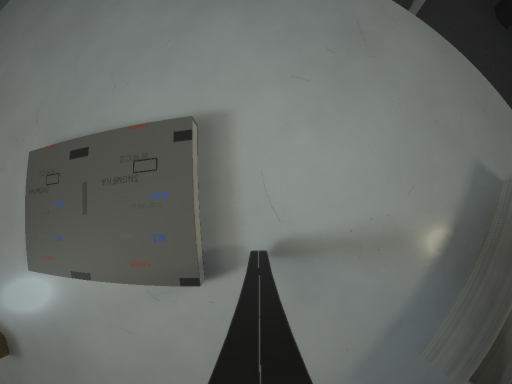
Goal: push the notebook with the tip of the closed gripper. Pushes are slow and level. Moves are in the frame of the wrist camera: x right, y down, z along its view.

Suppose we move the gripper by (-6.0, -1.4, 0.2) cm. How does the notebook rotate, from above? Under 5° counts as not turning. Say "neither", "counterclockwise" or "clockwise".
neither
